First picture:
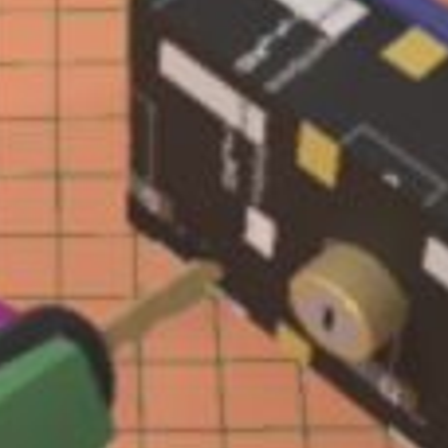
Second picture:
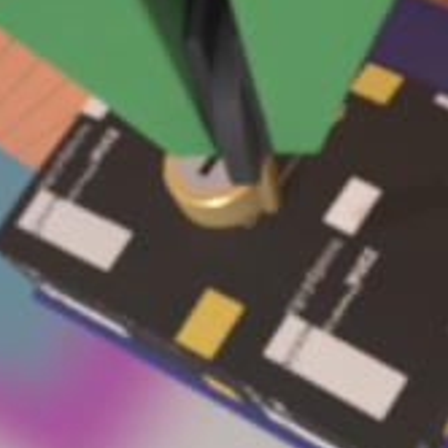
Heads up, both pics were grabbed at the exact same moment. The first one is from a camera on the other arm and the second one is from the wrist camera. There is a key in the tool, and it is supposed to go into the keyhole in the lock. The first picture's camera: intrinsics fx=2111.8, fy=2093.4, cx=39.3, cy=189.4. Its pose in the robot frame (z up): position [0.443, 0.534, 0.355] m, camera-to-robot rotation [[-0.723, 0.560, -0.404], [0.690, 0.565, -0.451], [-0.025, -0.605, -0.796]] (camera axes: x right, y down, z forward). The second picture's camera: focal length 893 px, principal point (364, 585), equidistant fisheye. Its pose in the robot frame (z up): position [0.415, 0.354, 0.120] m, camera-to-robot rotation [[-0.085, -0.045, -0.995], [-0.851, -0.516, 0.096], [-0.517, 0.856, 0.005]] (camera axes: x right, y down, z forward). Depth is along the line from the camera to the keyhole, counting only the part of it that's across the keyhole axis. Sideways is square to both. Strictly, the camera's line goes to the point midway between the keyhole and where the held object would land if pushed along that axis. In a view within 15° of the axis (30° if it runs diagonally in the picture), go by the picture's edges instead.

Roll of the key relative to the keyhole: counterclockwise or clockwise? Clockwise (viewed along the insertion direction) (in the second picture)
Counterclockwise
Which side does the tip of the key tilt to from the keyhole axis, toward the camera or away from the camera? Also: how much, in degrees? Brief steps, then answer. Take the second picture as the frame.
If it were straight, the key would be seen about 29° from end-on
It's seen about 25° from end-on
Its back end leans 29 - 25 = 4° toward the camera, so its tip points away from the camera
=> Away, 4 deg
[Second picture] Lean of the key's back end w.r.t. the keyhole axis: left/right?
Right
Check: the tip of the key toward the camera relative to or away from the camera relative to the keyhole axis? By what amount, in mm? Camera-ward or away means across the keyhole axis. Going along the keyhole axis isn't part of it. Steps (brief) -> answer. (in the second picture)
The second picture: tip at (273, 200), keyhole at (212, 160)
The first picture: tip at (217, 268), keyhole at (328, 318)
Let g be the gap along the axis, d the offset away from the second picture's camera, and s the offset to the right in the second picture
s ≈ 6.1 mm
In the second picture it looks -9.8 mm out along the axis: 0.55 g + 0.84 d - 0.03 s = -9.8
In the first picture it looks 7.8 mm out along the axis: 0.89 g + 0.11 d + 0.45 s = 7.8
Solving: g = 7.7 mm, d = -16.5 mm
=> Toward, 16.5 mm
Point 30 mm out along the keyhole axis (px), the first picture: (198, 431)
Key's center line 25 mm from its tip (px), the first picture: (97, 350)
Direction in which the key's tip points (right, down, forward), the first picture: [0.79, -0.51, 0.35]
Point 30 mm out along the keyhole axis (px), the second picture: (162, 60)
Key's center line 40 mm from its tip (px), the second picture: (239, 58)
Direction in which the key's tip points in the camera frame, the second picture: [0.00, 0.00, 1.00]
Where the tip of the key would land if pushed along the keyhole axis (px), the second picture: (281, 222)
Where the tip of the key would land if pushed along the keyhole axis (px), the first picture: (251, 240)
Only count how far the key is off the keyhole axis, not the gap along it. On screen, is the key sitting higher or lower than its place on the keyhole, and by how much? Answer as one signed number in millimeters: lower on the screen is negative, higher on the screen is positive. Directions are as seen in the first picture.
+17.7 mm
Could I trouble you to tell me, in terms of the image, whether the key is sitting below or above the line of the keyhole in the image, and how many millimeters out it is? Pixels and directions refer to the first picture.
Above, 17.7 mm
